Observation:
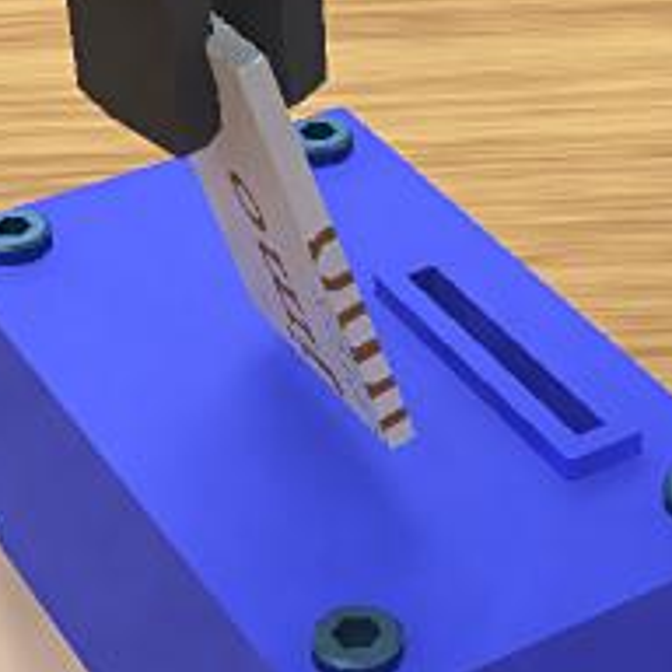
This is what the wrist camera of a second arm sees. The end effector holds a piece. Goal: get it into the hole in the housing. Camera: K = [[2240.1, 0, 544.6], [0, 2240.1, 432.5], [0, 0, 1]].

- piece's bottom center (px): [331, 369]
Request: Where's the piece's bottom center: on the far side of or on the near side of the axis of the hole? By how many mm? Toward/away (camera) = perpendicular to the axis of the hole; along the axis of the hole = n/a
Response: near side, 4.8 mm
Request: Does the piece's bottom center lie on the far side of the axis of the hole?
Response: no
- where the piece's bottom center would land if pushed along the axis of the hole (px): [333, 389]
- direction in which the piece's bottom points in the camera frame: [0.25, 0.73, 0.63]
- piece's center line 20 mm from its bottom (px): [240, 150]
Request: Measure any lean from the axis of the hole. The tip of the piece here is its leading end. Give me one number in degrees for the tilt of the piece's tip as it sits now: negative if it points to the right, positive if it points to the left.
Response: -15°
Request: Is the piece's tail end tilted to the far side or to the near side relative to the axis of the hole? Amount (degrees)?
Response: near side, 1°
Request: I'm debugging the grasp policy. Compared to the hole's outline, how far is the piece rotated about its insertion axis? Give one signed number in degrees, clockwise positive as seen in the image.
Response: 3°
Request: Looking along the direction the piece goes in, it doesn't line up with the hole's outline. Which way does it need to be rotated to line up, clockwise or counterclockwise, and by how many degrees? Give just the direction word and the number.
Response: counterclockwise 3
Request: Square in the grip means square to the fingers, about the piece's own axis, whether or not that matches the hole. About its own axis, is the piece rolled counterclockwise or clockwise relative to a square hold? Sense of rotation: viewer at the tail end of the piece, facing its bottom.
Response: clockwise
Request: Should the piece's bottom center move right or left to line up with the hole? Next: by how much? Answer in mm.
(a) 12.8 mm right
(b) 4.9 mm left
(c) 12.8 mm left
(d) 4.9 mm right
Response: a
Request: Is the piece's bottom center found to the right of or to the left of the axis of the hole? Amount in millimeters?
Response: left, 12.8 mm
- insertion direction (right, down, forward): [-0.01, 0.78, 0.62]
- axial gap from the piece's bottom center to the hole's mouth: 1.8 mm
